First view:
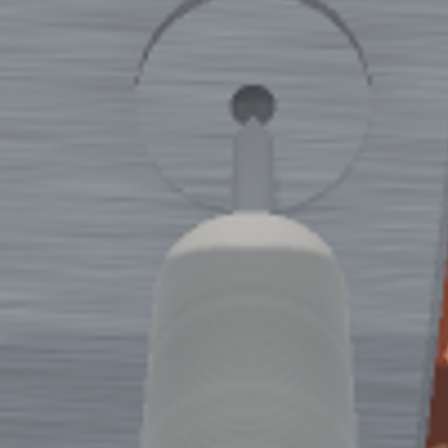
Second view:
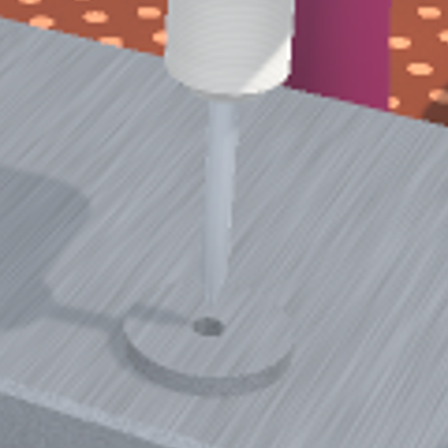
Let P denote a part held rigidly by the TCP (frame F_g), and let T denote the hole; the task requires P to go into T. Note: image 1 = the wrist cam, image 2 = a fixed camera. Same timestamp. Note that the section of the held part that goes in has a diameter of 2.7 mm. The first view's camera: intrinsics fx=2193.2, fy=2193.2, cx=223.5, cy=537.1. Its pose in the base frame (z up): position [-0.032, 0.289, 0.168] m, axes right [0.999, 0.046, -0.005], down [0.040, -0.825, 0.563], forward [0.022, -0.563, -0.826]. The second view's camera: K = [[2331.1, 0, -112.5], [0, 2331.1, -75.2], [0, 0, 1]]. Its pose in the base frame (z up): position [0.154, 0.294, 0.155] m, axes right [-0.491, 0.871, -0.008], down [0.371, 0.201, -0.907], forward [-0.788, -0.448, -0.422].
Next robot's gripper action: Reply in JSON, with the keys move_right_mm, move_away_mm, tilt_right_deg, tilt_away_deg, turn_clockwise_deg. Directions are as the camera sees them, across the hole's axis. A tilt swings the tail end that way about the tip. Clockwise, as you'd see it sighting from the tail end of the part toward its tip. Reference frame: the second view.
{"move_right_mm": -0.1, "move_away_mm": 0.0, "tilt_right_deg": 0, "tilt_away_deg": -1, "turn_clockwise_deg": 0}
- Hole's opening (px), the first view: (253, 106)
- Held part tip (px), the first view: (253, 118)
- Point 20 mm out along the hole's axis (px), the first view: (255, 233)
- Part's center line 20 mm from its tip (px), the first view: (251, 248)
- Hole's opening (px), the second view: (208, 327)
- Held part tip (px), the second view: (210, 307)
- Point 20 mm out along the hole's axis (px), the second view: (219, 151)
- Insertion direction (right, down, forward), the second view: [0.01, 0.91, 0.42]
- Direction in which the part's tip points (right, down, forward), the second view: [0.00, 0.91, 0.41]
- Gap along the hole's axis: 2 mm
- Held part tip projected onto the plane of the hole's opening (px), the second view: (209, 327)
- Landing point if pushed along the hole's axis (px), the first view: (253, 104)
